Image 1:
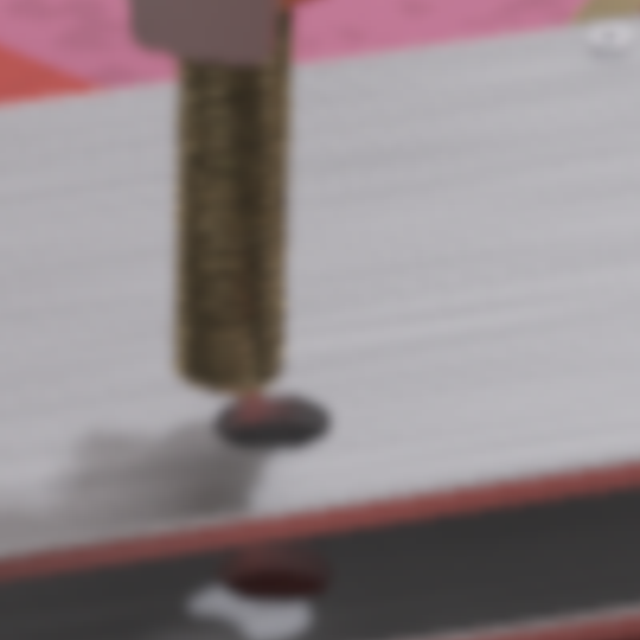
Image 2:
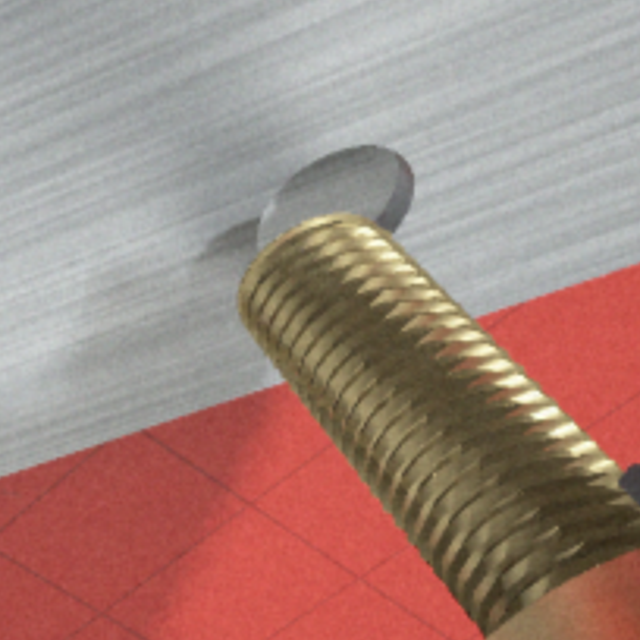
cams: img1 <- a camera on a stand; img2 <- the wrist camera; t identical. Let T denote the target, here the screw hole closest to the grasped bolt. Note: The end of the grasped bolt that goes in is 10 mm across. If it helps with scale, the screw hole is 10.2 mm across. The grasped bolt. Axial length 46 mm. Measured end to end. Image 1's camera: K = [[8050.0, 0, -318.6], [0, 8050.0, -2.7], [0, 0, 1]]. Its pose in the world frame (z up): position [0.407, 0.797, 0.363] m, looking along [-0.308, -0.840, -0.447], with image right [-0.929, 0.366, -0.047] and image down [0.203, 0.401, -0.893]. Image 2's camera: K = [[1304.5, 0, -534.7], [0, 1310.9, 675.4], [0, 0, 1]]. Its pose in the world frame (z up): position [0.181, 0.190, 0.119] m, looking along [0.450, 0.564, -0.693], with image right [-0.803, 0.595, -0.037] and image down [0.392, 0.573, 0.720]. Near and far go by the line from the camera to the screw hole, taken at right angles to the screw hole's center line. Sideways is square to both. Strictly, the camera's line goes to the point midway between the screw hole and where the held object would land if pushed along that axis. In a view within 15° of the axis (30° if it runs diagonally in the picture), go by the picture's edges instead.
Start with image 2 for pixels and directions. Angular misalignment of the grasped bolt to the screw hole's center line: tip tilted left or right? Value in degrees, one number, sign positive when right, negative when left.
-1.3
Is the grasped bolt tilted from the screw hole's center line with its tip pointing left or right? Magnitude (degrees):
1.3° left
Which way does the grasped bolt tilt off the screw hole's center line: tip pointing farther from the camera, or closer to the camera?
closer
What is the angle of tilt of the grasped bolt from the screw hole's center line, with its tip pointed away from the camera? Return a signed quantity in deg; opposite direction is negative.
-1.7
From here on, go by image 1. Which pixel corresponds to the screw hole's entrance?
(272, 422)
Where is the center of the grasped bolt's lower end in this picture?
(228, 369)
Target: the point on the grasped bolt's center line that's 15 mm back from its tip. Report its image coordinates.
(231, 212)
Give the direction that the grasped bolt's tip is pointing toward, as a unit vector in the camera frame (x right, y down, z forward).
[0.01, 0.89, 0.46]
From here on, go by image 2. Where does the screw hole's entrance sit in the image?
(334, 214)
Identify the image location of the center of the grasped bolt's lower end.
(308, 275)
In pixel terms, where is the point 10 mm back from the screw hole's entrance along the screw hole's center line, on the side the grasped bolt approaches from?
(397, 285)
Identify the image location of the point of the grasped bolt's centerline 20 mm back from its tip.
(457, 445)
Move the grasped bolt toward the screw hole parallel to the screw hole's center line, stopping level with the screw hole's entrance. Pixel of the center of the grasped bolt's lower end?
(276, 236)
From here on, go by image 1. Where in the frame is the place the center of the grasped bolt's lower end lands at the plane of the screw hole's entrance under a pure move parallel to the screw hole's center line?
(229, 428)
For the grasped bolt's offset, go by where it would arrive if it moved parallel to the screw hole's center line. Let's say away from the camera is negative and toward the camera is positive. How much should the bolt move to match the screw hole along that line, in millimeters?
-1.0 mm
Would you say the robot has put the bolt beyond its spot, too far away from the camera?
No
